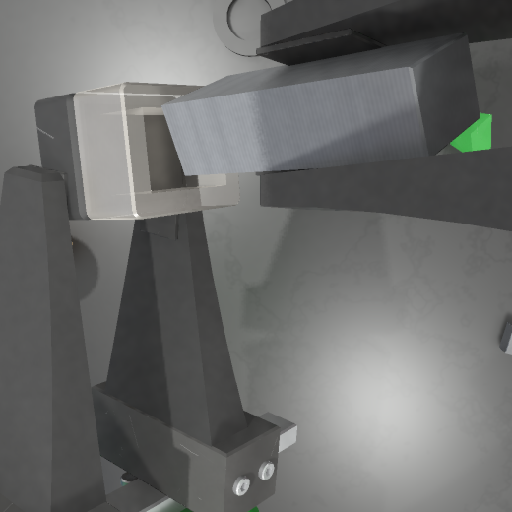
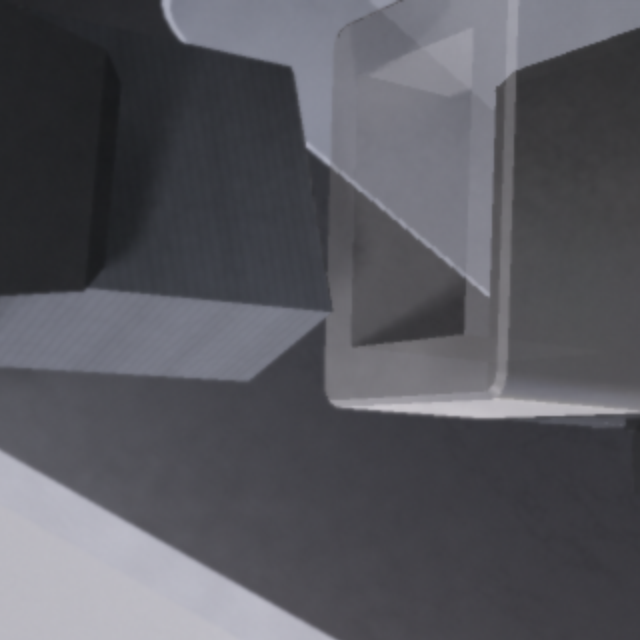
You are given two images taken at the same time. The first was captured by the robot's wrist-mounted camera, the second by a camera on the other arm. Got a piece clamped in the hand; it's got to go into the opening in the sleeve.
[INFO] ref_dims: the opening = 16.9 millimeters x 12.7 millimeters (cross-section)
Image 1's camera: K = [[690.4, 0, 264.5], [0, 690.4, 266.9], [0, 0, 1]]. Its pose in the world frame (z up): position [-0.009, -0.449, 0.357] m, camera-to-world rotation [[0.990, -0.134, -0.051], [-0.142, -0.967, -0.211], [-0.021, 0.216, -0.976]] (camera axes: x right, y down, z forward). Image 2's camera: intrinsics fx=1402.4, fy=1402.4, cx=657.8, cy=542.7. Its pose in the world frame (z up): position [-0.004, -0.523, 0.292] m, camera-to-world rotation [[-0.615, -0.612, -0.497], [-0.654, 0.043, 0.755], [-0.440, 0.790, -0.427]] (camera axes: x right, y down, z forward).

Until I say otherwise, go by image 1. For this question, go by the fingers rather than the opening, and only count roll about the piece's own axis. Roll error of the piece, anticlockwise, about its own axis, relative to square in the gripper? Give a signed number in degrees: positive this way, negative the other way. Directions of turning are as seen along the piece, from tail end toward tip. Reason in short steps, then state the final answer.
Across its tip, its midline runs from (194, 90) to (216, 157)
Square in the fingers, that would run from (206, 89) to (205, 159)
So it's rolled about 26° anticlockwise
Final answer: 26

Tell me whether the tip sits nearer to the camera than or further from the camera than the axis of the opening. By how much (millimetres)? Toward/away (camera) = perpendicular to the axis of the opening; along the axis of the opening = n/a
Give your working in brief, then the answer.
Image 1: tip at (205, 124), opening at (187, 148)
Image 2: tip at (273, 229), opening at (408, 196)
Let g be the gap along the axis, d the offset away from image 1's camera, and s the offset downward in image 1
s ≈ -3.3 mm
In image 1 it looks 3.1 mm out along the axis: 0.7 g + 0.71 d + 0.02 s = 3.1
In image 2 it looks 3.2 mm across the axis (down is positive): -0.96 d - 0.29 s = 3.2
Solving: g = 6.9 mm, d = -2.3 mm
Final answer: 2.3 mm nearer

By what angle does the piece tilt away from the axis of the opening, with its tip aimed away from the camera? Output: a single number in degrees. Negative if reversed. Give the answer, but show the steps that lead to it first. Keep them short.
If it were straight, the piece would be seen about 46° from end-on
It's seen about 45° from end-on
Its tail end leans 46 - 45 = 1° nearer to the camera, so its tip points further from the camera
Final answer: 1

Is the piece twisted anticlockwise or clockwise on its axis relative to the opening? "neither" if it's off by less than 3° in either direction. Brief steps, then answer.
Across its tip, its midline runs from (194, 90) to (216, 157)
Matched to the opening, that would run from (202, 88) to (208, 159)
So it's rolled about 18° anticlockwise
Final answer: Anticlockwise
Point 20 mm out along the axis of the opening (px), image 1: (287, 138)
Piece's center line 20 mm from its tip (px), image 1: (313, 111)
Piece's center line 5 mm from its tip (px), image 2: (189, 217)
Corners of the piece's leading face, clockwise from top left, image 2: (295, 67), (336, 312), (252, 381), (218, 155)
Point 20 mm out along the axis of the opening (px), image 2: (56, 128)
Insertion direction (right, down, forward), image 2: [0.75, 0.00, 0.66]
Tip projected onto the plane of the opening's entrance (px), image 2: (379, 246)
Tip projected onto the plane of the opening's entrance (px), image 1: (173, 128)
